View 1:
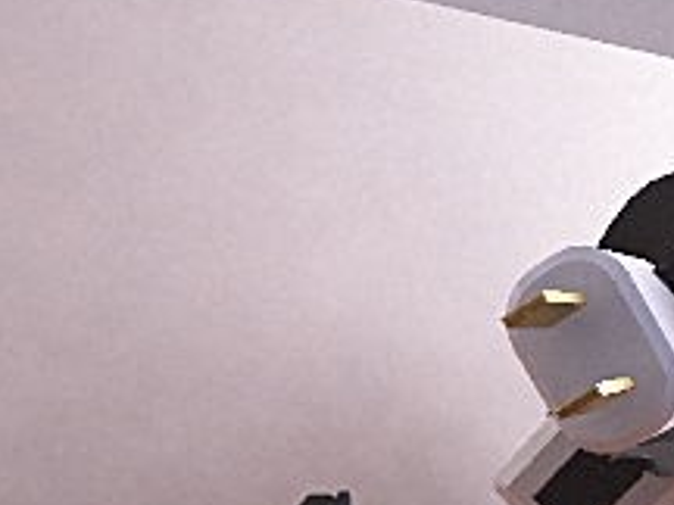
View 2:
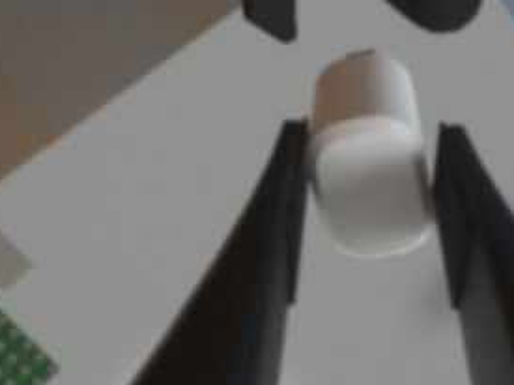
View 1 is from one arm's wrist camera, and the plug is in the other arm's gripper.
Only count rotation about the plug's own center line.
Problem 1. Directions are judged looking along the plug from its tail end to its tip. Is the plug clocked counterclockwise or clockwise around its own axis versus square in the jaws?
counterclockwise
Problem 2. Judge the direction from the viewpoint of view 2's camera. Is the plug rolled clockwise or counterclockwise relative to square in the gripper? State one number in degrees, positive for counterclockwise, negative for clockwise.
15
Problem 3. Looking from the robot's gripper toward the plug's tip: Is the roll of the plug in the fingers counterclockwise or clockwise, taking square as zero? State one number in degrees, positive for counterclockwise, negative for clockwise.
15
